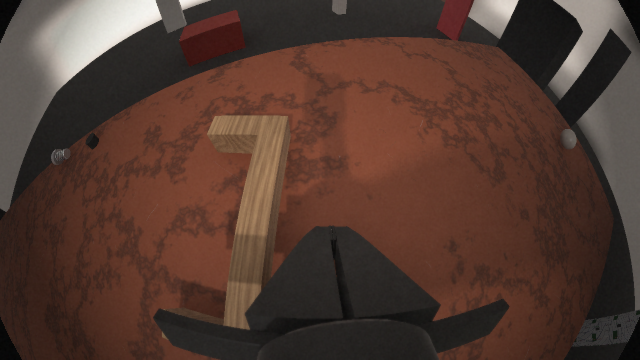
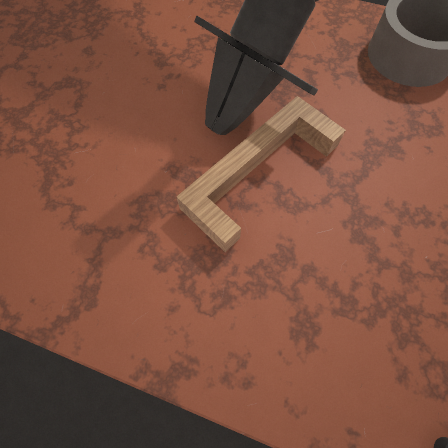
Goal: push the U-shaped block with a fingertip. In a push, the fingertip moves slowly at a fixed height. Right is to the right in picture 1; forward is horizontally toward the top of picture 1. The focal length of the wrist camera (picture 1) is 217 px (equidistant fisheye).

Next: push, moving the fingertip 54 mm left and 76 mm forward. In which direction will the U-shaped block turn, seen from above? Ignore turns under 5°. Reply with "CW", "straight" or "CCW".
CCW

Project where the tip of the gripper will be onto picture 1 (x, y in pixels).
[260, 137]

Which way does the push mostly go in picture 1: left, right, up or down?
up
